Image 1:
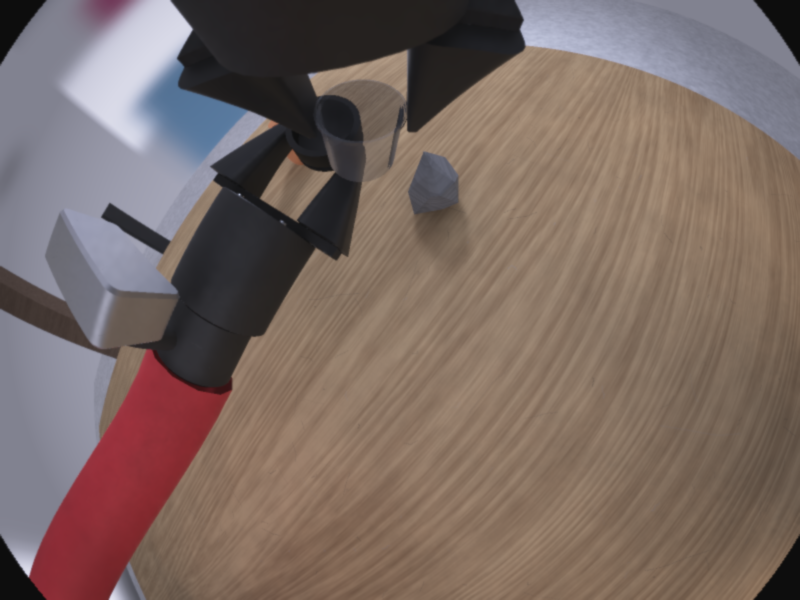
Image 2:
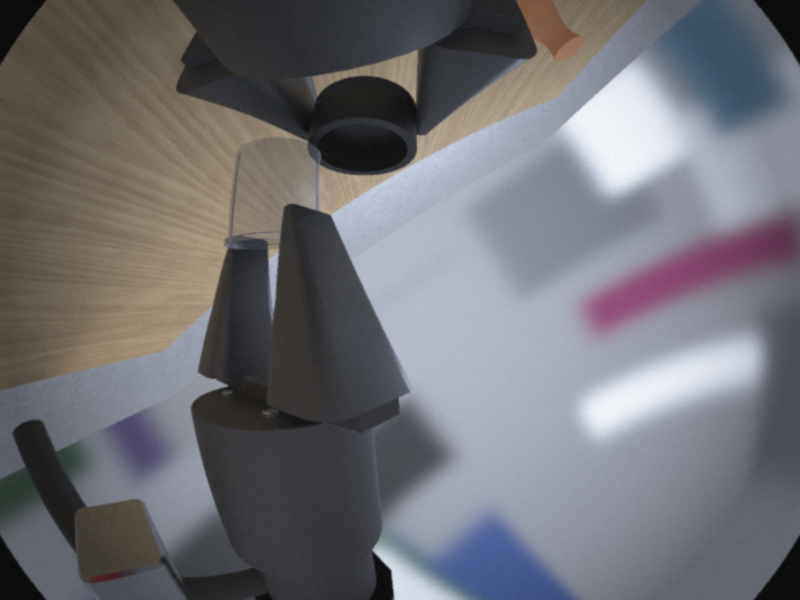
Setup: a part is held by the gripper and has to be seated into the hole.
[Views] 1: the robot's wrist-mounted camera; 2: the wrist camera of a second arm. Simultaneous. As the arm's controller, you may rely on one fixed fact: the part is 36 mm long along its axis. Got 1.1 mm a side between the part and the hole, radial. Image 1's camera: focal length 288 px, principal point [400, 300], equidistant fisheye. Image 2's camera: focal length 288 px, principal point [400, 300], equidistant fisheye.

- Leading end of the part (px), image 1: [361, 154]
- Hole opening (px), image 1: [322, 123]
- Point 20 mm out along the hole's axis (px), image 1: [314, 104]
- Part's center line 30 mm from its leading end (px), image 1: [360, 117]
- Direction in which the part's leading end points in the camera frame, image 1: [-0.10, 0.11, 0.99]
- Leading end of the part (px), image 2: [278, 155]
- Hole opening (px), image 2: [362, 151]
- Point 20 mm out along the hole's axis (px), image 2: [359, 194]
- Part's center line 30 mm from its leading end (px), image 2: [274, 228]
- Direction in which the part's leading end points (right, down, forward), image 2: [-0.02, -1.00, -0.10]
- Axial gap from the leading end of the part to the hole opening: 2.8 mm
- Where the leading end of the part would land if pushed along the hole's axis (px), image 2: [279, 150]
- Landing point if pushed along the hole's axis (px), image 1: [362, 156]
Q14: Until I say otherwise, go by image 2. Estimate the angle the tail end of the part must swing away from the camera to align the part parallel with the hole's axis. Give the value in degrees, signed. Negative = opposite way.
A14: -8
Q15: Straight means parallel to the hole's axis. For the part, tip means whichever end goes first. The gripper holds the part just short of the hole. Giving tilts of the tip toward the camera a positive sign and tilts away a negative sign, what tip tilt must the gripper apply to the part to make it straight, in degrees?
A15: -8°
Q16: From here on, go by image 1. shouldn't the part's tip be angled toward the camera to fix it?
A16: no
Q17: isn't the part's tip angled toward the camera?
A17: yes
